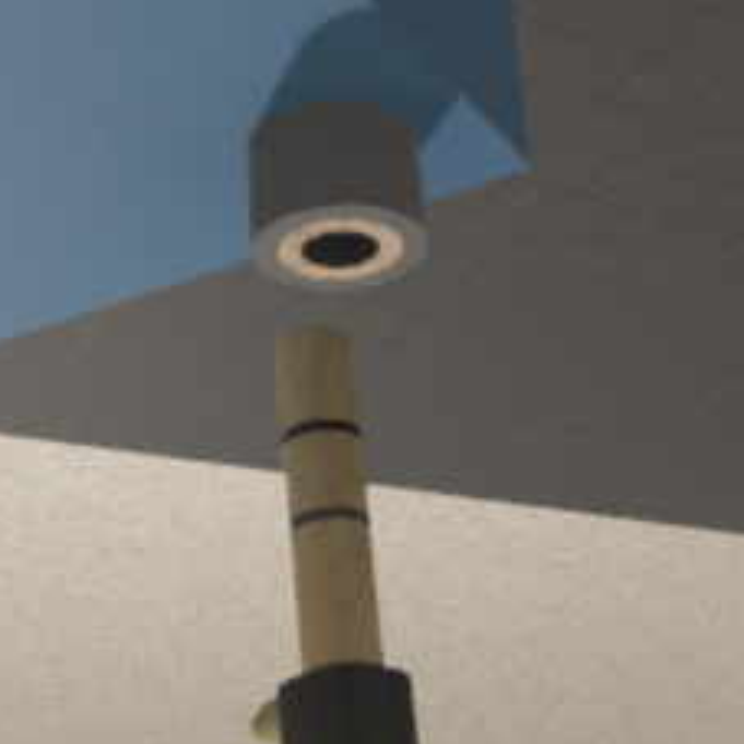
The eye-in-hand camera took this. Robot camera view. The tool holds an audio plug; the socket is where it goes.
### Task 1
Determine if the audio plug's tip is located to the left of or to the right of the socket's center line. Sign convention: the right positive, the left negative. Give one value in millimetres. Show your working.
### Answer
Tip at (313, 336), socket at (340, 249)
Gap along the axis ≈ 7.9 mm
Pushed straight in, it lands at (307, 252)
Its miss has a component of 32.6 px to the left
Scale that way ≈ 11.87 px/mm
Offset = 32.6 / 11.87 = 2.7 mm
Answer: -2.7
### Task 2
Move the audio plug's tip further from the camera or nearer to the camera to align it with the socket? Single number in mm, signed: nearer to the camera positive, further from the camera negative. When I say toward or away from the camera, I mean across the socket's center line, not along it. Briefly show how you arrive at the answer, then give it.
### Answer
Tip at (313, 336), socket at (340, 249)
Gap along the axis ≈ 7.9 mm
Pushed straight in, it lands at (307, 252)
Its miss has a component of 1.2 px further from the camera
Scale that way ≈ 5.61 px/mm
Offset = 1.2 / 5.61 = 0.2 mm
Answer: 0.2
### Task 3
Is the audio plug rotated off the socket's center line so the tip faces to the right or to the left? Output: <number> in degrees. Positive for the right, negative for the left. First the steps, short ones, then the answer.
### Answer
Tip at (313, 336)
30 mm back along its center line: (344, 685)
If it were straight, that would be at (334, 689)
The difference has a component of 9.8 px to the right
At about 13.08 px/mm, that's 9.8 / 13.08 = 0.7 mm
Its rear end leans asin(0.7 / 30) = 1° that way, so its tip points to the left
Answer: -1
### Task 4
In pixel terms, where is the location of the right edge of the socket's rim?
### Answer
(380, 247)
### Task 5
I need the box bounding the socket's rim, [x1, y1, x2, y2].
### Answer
[300, 229, 379, 268]
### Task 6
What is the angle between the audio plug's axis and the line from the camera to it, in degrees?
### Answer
63
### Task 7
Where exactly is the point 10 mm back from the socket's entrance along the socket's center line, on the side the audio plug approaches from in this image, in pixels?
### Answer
(347, 357)
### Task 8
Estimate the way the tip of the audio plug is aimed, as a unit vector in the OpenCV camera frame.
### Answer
[-0.11, -0.92, 0.38]
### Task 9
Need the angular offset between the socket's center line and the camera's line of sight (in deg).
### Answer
62
